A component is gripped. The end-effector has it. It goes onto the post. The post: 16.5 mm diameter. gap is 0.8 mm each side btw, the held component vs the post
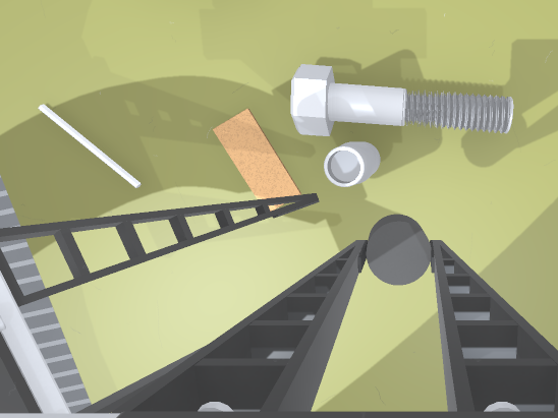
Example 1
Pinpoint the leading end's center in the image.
(396, 242)
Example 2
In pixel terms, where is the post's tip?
(344, 166)
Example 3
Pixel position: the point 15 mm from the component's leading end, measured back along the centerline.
(398, 249)
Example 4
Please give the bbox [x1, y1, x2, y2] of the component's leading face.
[368, 214, 425, 270]
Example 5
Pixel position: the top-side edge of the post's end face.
(343, 146)
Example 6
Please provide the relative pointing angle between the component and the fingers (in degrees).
6 deg
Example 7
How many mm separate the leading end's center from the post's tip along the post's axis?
Can't tell exactly from nearly end-on: roughly 0 to 19 mm. A side view would help.
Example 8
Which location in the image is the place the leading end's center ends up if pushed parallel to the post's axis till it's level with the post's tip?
(397, 235)
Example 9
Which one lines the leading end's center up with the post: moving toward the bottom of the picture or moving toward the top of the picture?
Up
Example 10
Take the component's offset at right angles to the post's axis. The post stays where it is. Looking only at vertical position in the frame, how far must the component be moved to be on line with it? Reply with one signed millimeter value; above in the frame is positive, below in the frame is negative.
+29 mm
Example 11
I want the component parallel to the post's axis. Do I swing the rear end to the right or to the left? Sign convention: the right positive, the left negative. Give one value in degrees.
-3
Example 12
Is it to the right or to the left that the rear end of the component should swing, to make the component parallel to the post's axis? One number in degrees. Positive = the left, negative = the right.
3
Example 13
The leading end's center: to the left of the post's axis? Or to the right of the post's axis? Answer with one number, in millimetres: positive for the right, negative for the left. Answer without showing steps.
21
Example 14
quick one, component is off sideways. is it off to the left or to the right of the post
to the right
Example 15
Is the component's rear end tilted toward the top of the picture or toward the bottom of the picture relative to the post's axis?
Up
